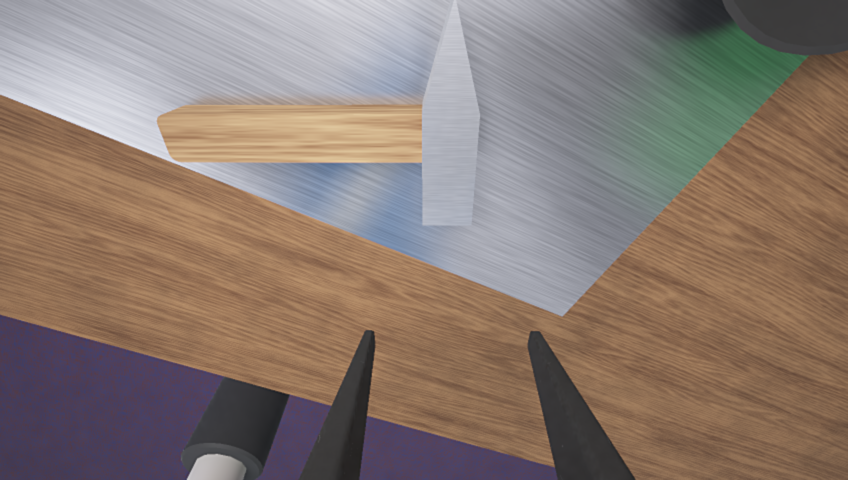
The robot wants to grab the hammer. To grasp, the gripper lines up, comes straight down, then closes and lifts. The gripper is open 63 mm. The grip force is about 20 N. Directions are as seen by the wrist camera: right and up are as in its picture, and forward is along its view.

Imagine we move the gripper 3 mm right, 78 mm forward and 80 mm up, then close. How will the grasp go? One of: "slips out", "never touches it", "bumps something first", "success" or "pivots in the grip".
success

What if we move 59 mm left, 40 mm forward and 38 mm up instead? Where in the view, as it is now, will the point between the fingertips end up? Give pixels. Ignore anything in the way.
(332, 244)

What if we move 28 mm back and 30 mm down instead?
(458, 449)
